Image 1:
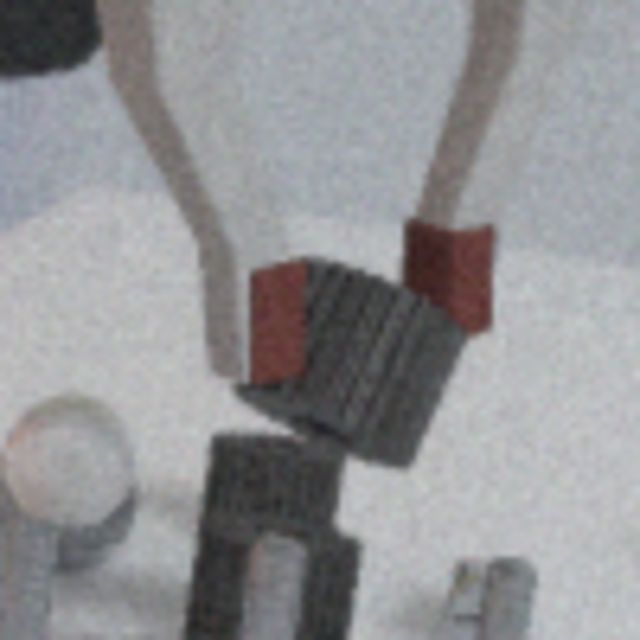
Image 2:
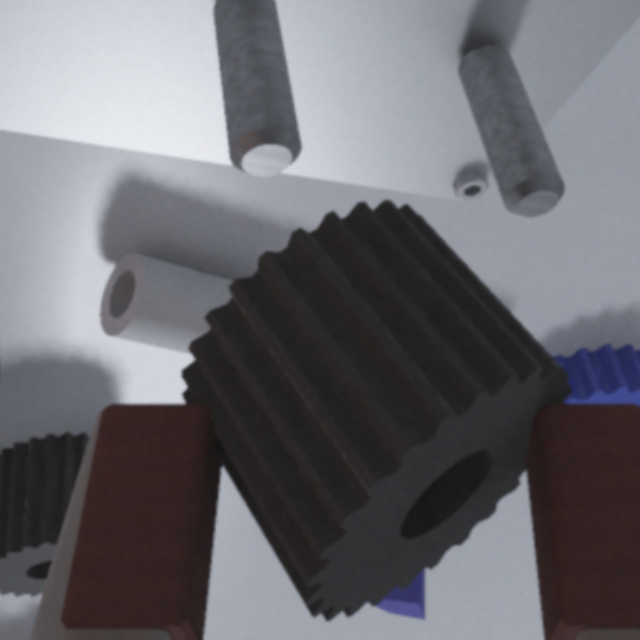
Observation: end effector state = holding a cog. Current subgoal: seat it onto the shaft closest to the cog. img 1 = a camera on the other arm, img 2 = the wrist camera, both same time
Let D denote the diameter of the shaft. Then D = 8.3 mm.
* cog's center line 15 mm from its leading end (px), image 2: (401, 432)
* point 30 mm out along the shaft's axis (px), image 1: (309, 346)
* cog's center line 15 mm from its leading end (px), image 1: (361, 340)
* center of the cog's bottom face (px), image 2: (312, 314)
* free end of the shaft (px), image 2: (267, 160)
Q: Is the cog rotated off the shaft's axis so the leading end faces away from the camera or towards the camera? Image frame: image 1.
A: towards
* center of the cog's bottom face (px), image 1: (321, 429)
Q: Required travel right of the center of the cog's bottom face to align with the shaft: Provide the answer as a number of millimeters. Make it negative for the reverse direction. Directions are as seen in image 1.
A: -4
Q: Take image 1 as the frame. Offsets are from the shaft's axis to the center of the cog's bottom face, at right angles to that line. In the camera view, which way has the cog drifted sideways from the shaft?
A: To the right
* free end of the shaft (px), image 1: (280, 540)
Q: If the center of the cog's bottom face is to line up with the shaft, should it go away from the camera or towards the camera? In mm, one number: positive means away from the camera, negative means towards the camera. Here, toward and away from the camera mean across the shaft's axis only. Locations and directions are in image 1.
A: 0
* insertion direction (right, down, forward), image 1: [-0.16, 0.95, 0.28]
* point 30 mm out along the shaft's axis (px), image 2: (305, 423)
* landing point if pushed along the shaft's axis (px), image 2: (289, 172)
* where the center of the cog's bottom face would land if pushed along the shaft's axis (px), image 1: (304, 544)
